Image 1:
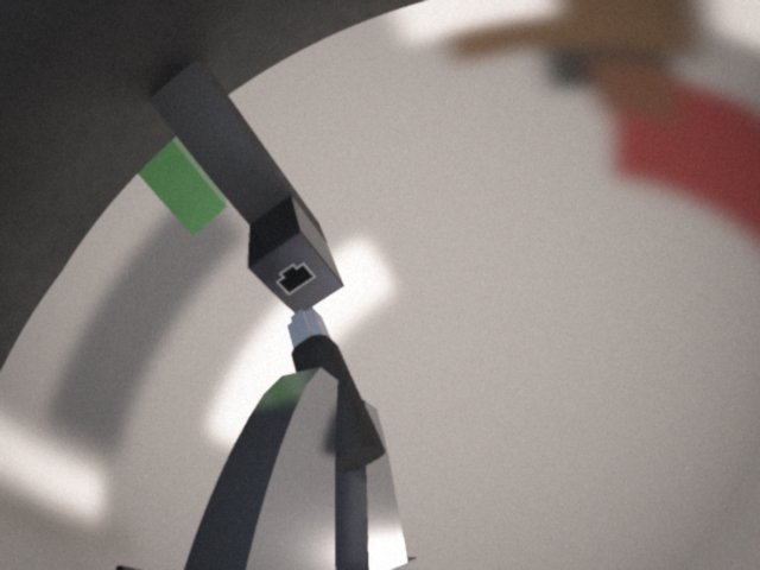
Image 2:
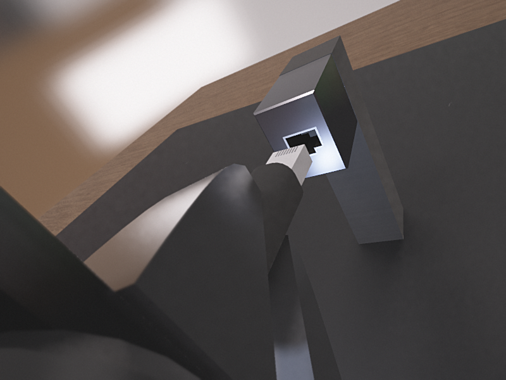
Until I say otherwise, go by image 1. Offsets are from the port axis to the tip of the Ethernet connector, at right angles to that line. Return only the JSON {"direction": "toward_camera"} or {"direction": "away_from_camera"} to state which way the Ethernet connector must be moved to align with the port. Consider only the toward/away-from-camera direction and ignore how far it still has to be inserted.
{"direction": "toward_camera"}
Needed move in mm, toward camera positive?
5.3 mm
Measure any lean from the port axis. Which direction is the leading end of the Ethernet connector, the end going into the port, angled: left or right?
left
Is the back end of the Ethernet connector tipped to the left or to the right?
right
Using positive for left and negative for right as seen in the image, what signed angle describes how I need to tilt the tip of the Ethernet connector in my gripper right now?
-3.5°
